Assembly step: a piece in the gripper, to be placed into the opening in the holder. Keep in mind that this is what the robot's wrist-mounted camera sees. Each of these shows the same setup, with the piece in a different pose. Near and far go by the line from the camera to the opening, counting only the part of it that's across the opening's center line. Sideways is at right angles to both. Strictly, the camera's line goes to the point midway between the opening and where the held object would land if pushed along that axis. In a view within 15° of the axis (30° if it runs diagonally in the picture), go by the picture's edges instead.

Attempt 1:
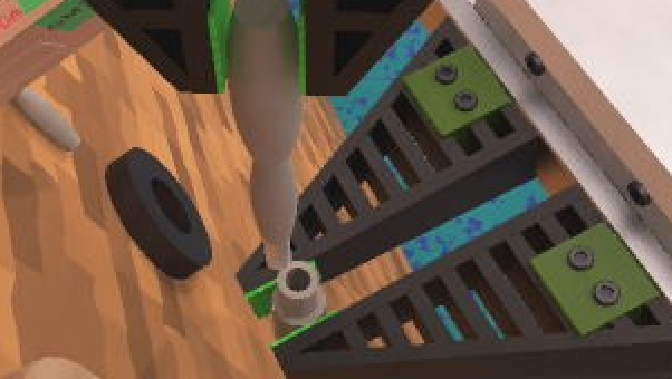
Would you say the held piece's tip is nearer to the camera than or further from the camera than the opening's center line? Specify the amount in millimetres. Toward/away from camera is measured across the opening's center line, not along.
Nearer, 0.9 mm

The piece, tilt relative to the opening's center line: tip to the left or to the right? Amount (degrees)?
0 degrees

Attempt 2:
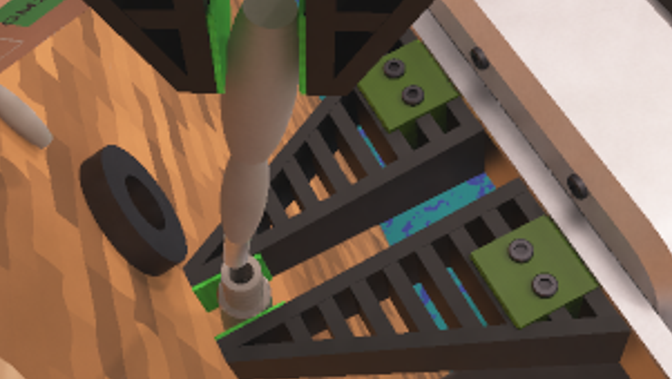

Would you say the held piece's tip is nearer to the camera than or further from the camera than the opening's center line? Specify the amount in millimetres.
Nearer, 2.3 mm

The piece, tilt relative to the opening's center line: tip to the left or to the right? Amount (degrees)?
Left, 7 degrees

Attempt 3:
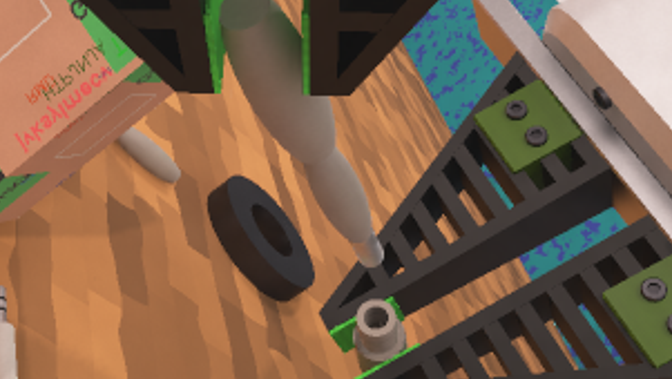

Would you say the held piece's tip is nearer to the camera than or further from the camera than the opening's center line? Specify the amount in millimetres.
0.0 mm

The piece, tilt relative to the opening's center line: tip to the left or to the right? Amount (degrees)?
Right, 9 degrees

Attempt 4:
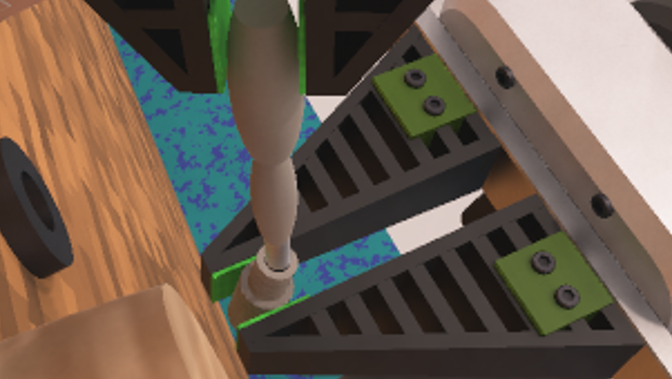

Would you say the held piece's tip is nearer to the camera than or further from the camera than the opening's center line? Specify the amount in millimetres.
Nearer, 3.5 mm

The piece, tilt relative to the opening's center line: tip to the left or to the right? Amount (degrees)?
Right, 12 degrees

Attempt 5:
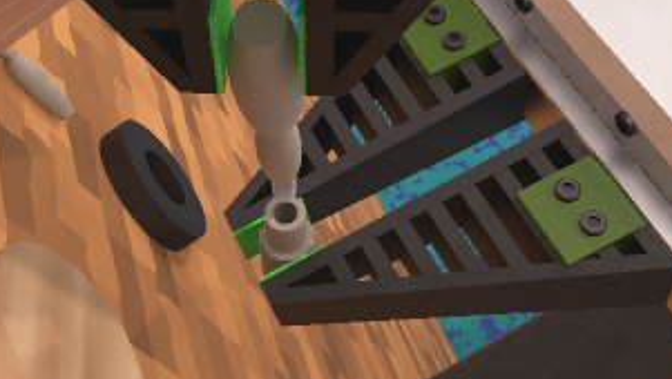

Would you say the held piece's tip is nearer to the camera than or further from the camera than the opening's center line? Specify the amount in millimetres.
Further, 1.8 mm

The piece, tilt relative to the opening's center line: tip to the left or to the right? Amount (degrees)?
Right, 2 degrees

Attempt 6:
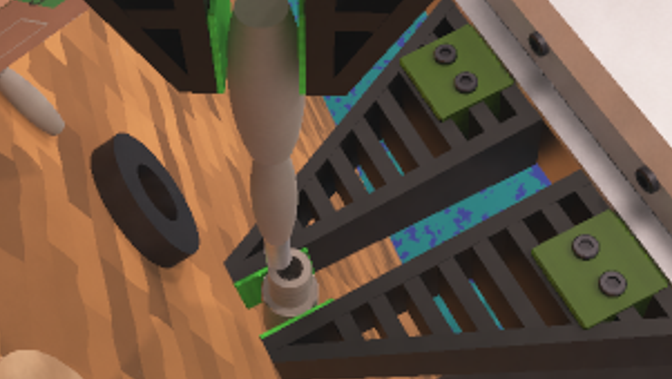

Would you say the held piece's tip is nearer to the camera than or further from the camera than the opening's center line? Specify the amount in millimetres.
Further, 1.0 mm

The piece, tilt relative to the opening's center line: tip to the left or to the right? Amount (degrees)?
Right, 1 degree

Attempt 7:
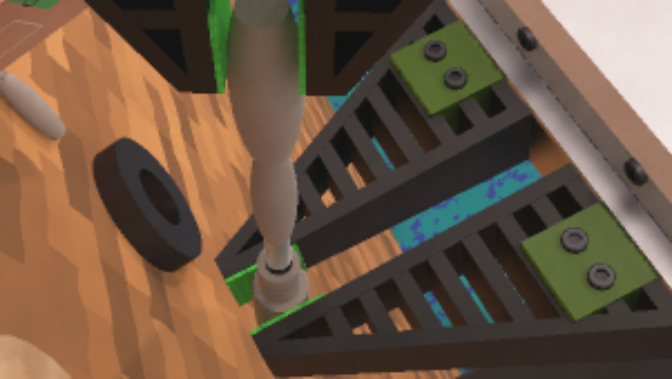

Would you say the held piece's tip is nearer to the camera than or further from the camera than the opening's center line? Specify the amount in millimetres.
0.0 mm

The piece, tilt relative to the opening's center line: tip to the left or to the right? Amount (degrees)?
0 degrees

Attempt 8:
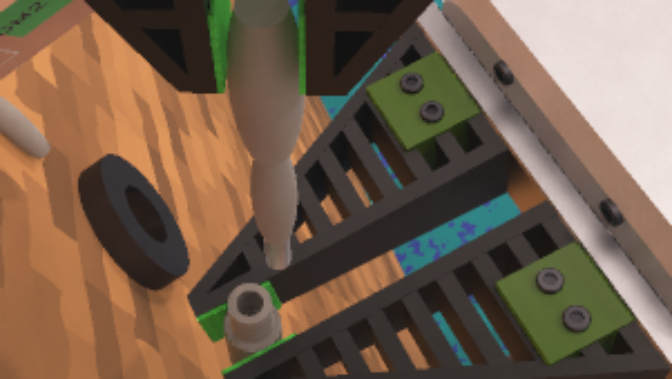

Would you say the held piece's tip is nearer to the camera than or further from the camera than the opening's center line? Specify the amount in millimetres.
Further, 7.0 mm

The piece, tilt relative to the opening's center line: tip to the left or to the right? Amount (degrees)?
0 degrees
